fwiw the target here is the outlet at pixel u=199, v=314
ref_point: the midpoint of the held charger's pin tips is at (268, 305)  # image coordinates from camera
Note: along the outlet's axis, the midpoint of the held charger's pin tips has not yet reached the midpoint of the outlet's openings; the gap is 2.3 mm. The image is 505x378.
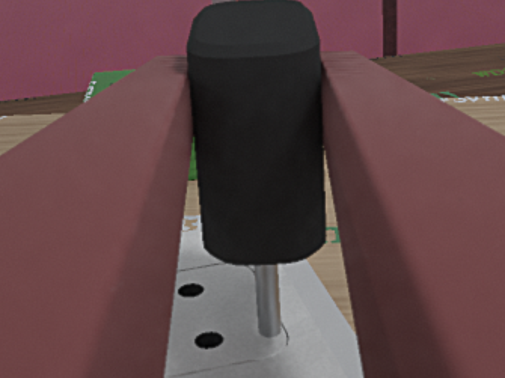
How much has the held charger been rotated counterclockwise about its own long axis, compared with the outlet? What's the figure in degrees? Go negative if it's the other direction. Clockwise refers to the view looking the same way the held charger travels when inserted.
-14

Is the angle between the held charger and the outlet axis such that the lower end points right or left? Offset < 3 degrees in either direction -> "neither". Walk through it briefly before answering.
Lower end at (268, 305)
50 mm back along its center line: (254, 66)
If it were straight, that would be at (254, 66)
The difference has a component of 0.5 px right
At about 5.5 px/mm, that's 0.5 / 5.5 = 0.1 mm
Its top leans asin(0.1 / 50) = 0° that way
Final answer: neither

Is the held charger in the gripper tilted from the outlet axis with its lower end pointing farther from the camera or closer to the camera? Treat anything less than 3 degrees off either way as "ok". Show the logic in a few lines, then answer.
If it were straight, the held charger would be seen about 58° from end-on
It's seen about 58° from end-on
Its top leans 58 - 58 = 0°
Final answer: ok

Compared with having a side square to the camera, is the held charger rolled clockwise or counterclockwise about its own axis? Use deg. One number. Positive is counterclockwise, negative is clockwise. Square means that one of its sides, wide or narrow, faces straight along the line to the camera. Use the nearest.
-1

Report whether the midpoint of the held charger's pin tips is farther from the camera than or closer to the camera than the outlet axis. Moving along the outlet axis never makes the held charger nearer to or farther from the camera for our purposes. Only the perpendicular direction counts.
closer

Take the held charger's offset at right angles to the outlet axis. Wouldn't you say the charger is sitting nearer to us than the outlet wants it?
Yes
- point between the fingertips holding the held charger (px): (256, 80)
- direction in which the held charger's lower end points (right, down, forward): [0.06, 0.95, 0.31]
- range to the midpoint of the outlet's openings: 18.3 cm
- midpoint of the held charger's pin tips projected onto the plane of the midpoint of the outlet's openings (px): (269, 315)
